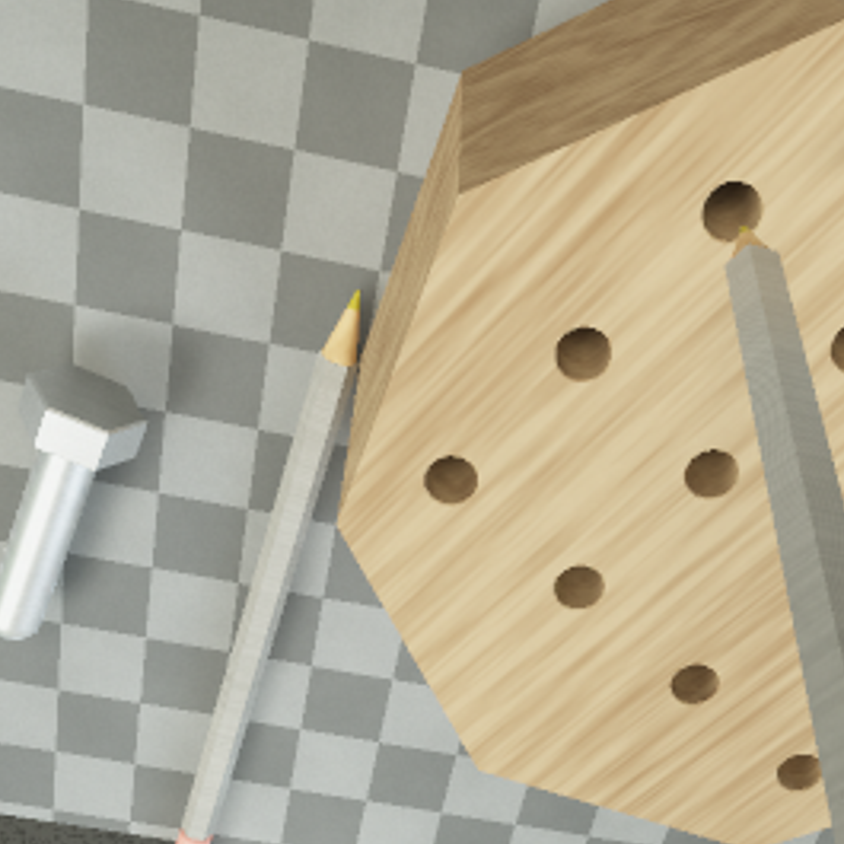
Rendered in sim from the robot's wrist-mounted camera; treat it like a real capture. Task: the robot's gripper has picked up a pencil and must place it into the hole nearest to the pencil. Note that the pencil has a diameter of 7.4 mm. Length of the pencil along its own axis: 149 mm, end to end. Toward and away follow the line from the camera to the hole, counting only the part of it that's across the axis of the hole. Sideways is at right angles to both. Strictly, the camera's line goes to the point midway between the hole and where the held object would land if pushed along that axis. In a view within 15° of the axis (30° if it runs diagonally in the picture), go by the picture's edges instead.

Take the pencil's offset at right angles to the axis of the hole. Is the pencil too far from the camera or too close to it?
Too close to the camera, by 1 mm.

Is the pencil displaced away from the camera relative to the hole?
No

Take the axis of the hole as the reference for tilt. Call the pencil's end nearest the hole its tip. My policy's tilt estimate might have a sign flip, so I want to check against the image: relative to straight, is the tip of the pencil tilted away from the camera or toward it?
The tip is tilted toward the camera.

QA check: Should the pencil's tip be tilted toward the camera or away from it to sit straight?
The tip should be tilted 2° away from the camera.

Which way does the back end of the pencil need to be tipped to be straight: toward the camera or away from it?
The back end needs to be tipped toward the camera.

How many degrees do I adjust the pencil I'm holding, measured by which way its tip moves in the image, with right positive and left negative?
-4°
